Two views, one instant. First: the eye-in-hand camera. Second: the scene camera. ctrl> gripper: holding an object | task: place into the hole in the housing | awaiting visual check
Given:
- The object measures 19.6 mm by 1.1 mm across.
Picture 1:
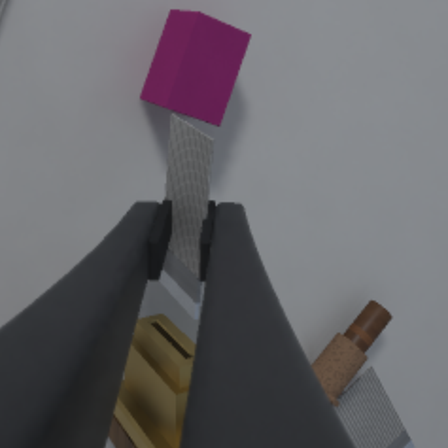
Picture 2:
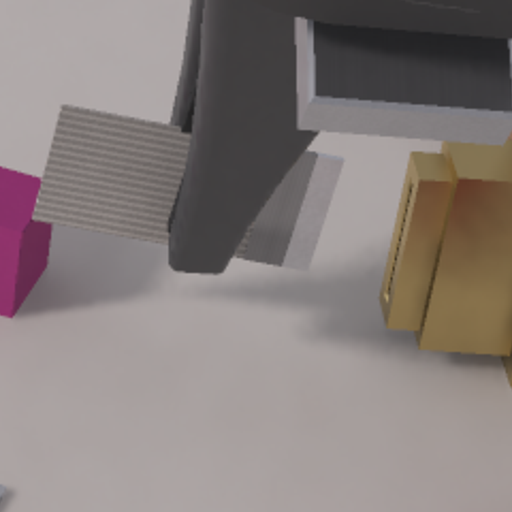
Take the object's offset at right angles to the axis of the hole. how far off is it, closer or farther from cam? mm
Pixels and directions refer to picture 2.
closer, 1.8 mm
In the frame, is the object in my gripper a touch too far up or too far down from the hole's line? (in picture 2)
up
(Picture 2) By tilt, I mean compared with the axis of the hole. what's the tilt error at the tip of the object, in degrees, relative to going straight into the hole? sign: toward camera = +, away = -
-2°
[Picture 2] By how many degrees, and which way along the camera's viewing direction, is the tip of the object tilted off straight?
2° away from the camera
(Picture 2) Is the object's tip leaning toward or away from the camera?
It's leaning away from the camera.
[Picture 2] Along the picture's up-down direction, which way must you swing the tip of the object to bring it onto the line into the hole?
Upward
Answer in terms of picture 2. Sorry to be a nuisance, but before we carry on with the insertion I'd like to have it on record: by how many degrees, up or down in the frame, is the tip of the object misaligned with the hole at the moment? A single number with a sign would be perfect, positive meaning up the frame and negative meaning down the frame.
-6°
